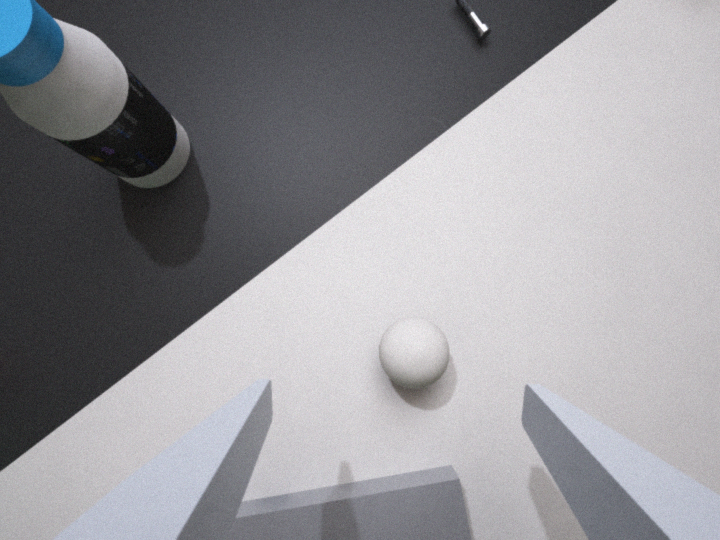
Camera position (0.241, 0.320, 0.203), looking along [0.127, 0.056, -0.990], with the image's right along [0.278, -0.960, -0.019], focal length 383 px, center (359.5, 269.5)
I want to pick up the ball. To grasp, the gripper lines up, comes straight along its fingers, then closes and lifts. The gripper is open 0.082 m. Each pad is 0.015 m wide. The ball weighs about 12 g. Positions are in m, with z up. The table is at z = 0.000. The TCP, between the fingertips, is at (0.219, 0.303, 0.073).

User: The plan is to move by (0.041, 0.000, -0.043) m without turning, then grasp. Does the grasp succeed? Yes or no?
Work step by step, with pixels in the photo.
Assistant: Open fingertips: (321, 290) and (504, 292)
Their height above the table: 0.030 m
Way in: clear.
Between the pads: nothing. They close 0.007 m to the side of it.
Answer: No

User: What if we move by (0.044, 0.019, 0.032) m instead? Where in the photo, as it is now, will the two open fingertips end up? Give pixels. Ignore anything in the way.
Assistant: (225, 234) and (538, 237)

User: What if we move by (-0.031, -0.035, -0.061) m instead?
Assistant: (353, 460) and (529, 464)

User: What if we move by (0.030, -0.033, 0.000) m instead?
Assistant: (391, 338) and (640, 342)

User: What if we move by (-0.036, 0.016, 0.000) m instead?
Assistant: (189, 496) and (446, 502)

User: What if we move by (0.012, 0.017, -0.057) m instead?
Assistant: (275, 340) and (446, 343)

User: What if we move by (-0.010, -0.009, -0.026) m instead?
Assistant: (303, 416) and (514, 421)
